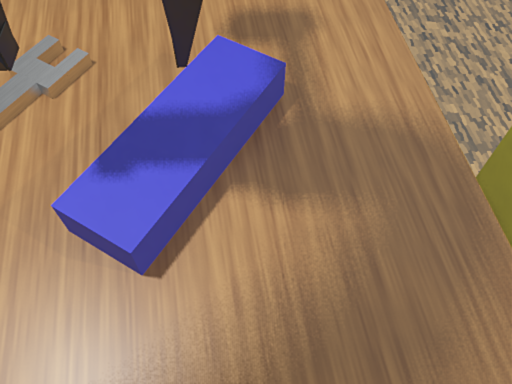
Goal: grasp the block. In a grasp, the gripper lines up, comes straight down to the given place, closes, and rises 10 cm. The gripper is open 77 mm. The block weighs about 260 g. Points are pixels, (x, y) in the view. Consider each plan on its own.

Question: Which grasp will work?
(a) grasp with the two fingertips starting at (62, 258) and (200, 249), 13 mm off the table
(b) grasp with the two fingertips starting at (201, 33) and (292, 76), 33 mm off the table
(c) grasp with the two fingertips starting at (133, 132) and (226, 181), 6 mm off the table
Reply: (c)

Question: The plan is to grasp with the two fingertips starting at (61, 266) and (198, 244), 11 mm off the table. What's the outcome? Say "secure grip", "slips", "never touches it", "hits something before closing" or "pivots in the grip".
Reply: slips

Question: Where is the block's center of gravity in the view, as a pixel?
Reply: (184, 141)

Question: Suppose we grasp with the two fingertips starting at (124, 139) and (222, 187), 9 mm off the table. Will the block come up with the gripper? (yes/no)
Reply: yes

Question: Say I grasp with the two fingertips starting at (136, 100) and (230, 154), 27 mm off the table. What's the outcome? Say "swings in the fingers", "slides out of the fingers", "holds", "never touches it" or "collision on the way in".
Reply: holds

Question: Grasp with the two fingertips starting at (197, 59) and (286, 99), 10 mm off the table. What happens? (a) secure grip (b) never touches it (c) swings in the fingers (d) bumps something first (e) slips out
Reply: a

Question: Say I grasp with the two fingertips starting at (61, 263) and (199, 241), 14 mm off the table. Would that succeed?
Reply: No.

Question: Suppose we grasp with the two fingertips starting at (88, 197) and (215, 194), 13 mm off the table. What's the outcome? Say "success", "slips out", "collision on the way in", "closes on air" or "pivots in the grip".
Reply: collision on the way in

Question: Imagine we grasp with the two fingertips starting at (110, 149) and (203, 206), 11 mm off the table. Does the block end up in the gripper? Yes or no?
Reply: Yes

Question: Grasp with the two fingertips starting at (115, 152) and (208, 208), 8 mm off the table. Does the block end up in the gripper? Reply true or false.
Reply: true
